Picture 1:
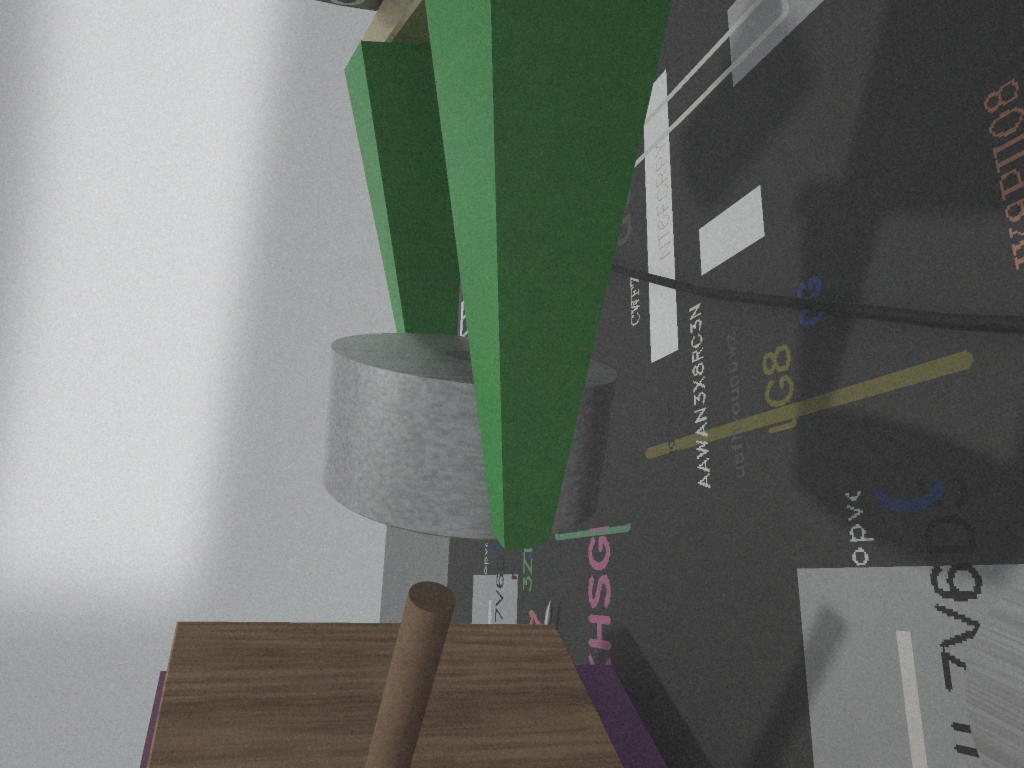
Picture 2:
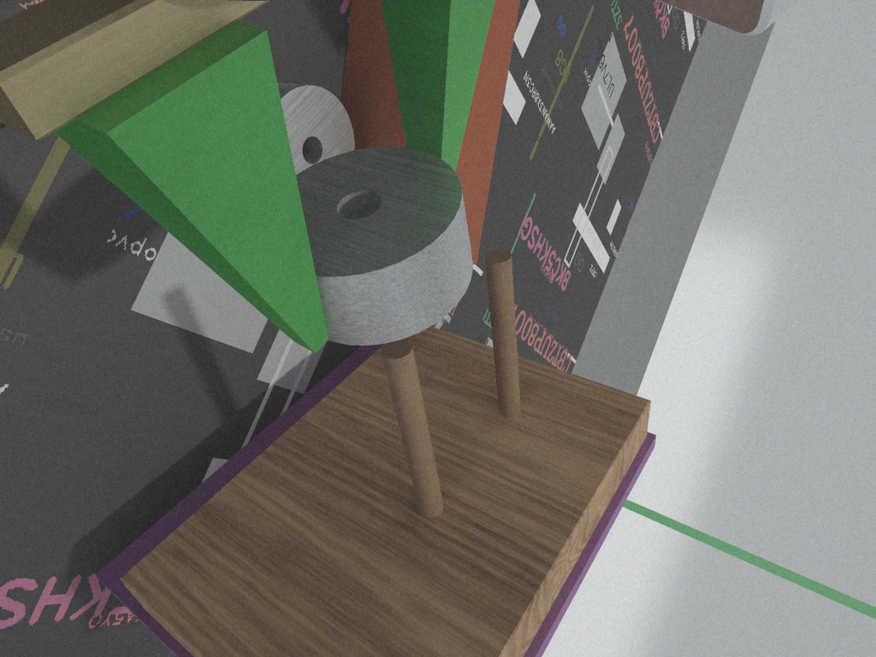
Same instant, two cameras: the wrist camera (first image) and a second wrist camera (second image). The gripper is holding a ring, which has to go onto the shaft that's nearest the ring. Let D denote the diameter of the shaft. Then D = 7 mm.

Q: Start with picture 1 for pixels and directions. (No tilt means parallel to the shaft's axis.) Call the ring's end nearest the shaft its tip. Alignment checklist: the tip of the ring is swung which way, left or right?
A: right

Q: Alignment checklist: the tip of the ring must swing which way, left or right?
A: left

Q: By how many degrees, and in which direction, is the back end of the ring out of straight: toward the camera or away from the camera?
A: 8°, away from the camera

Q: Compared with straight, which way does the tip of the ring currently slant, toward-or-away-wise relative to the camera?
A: Toward the camera
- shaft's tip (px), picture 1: [432, 596]
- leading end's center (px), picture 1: [462, 483]
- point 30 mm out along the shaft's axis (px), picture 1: [481, 409]
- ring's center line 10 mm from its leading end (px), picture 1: [470, 411]
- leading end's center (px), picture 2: [381, 275]
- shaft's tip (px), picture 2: [396, 348]
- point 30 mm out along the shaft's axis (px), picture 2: [370, 226]
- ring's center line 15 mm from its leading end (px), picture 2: [362, 215]
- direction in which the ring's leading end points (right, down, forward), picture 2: [0.15, 0.65, 0.74]
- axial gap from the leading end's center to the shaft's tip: 19.0 mm
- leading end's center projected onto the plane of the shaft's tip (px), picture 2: [397, 348]
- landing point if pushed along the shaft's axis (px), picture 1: [432, 597]
